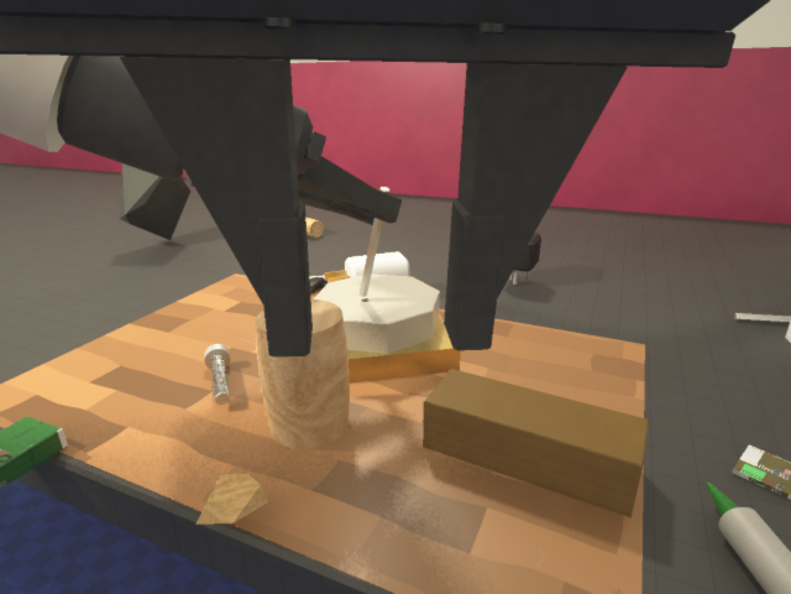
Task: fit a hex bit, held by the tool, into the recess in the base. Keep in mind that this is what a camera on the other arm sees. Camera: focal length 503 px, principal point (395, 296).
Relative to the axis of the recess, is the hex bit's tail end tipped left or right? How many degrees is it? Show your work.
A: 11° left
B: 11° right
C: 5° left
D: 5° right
Tip at (363, 294)
50 mm back along its center line: (377, 227)
If it were straight, that would be at (359, 217)
The difference has a component of 16.5 px right
At about 1.69 px/mm, that's 16.5 / 1.69 = 9.8 mm
Its tail end leans asin(9.8 / 50) = 11° that way, so its tip points left
Final answer: B

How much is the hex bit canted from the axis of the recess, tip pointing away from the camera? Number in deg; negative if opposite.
15

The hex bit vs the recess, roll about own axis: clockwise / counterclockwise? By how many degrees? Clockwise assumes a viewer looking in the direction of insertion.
Can't tell exactly from this view: probably between 5° counterclockwise and 67° counterclockwise. A closer look or another angle would help.
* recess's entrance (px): (365, 300)
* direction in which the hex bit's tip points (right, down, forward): [-0.20, 0.78, 0.60]
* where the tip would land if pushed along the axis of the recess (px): (363, 300)
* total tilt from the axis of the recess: 19°
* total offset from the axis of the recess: 1.7 mm
